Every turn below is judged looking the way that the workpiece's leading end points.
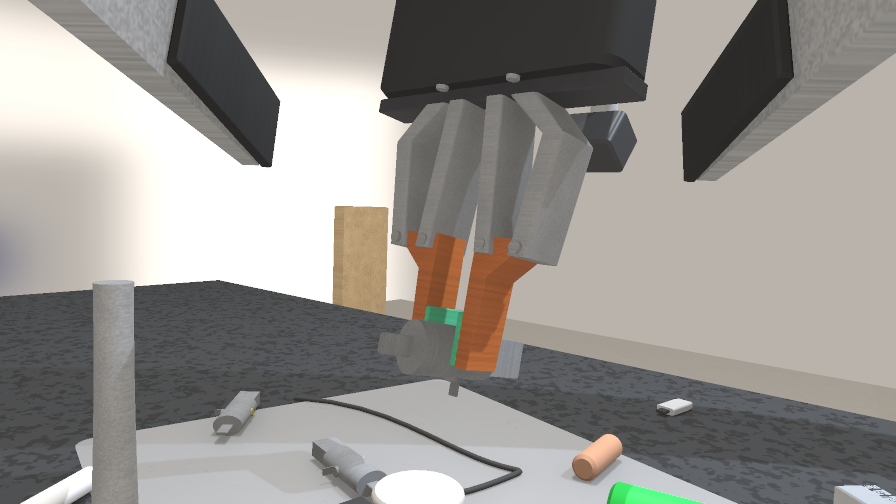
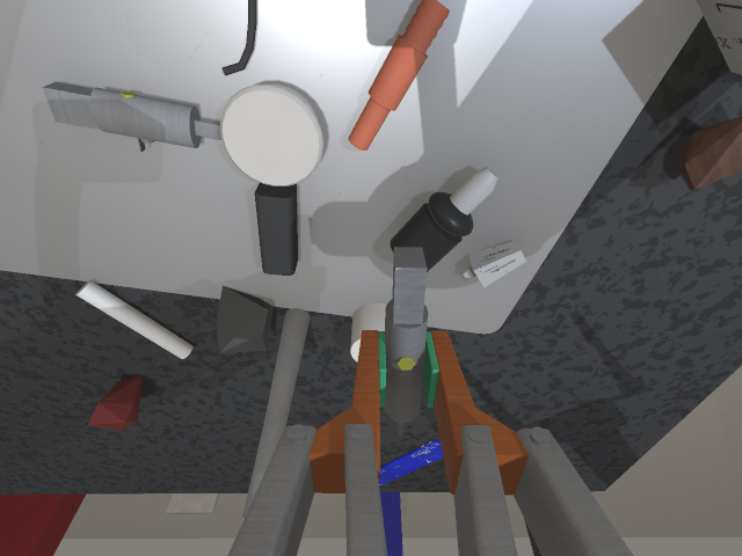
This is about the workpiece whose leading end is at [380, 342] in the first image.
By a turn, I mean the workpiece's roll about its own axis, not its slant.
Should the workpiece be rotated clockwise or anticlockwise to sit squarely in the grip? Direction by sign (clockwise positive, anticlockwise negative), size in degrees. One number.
-1.5
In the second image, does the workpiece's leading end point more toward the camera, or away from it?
away
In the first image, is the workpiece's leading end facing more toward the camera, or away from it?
toward
